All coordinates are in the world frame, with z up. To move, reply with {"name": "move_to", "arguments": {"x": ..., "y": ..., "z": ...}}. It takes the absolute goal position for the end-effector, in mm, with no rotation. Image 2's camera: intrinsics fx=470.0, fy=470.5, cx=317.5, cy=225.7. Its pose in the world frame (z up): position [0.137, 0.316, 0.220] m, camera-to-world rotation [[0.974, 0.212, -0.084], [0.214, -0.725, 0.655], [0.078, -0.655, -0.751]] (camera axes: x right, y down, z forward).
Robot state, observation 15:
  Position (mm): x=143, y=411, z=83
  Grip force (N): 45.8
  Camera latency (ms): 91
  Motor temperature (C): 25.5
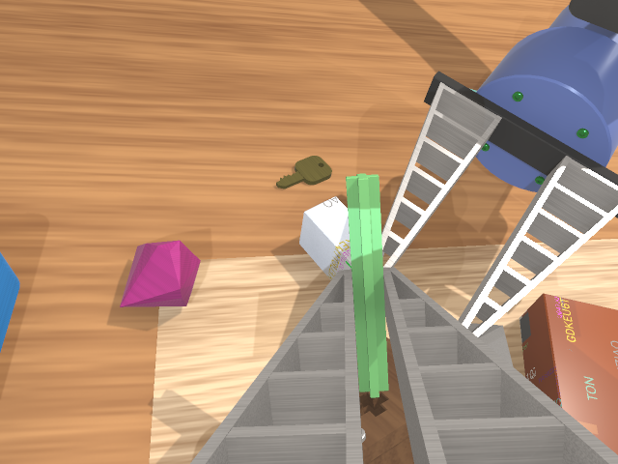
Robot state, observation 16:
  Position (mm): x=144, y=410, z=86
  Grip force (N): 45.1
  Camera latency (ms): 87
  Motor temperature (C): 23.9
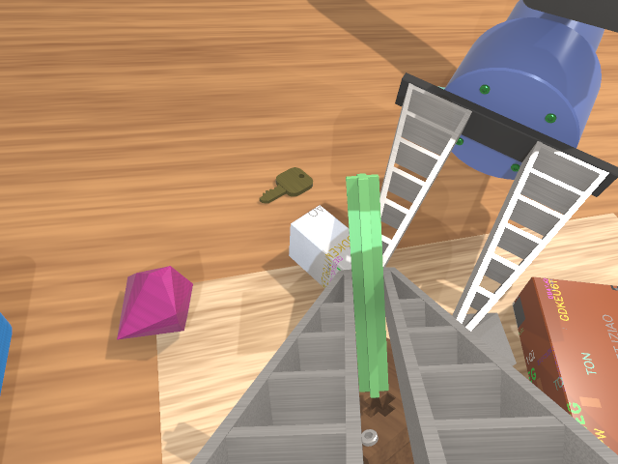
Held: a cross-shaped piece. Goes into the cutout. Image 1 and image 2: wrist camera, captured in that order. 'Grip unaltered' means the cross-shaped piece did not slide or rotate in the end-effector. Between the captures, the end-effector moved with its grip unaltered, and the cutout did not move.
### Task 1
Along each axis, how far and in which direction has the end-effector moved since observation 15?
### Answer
x=1, y=-1, z=3

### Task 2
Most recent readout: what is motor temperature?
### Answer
23.9 C

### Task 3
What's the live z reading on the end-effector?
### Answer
86

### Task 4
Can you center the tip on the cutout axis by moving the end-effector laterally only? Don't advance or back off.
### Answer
{"name": "move_to", "arguments": {"x": 144, "y": 410, "z": 86}}
